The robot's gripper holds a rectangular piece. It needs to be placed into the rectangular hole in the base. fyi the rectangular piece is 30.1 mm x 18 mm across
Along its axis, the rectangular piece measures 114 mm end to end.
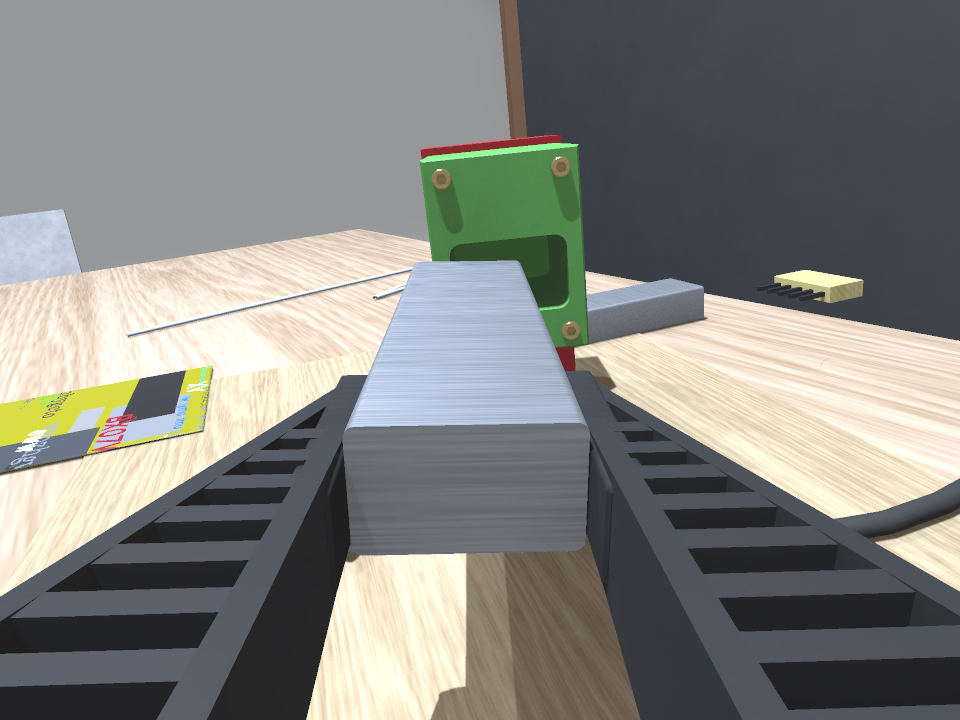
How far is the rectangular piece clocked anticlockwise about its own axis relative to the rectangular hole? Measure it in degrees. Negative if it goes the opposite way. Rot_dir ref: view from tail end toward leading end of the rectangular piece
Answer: -5
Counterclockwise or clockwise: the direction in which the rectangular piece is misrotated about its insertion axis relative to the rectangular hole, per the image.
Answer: clockwise
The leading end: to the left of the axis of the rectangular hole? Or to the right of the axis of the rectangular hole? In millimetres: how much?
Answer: left, 12.6 mm
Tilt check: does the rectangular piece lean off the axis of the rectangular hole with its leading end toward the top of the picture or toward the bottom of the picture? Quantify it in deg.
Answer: 0°
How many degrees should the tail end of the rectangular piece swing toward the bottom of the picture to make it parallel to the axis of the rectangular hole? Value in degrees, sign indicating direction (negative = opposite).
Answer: 0
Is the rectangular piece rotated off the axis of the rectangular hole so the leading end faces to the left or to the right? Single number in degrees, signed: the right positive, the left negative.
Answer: 0
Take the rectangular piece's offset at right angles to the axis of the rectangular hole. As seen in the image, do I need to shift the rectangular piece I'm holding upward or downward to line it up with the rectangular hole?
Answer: upward
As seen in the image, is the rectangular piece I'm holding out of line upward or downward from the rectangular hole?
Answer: downward
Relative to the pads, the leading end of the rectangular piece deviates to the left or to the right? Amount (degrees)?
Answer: 0°
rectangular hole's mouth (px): (510, 276)
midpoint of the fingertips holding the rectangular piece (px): (467, 409)
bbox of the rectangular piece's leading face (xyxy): [413, 260, 520, 324]
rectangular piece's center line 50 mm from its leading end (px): (467, 343)
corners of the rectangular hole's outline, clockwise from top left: (448, 245), (566, 233), (570, 307), (456, 319)
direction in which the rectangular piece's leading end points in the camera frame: [-0.02, -0.31, 0.95]
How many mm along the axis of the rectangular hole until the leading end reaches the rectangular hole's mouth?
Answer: Hard to tell from nearly end-on: probably 4 to 26 mm. A side view would settle it.
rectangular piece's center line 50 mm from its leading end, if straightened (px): (469, 342)
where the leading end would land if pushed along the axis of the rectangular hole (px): (467, 287)
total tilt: 0°
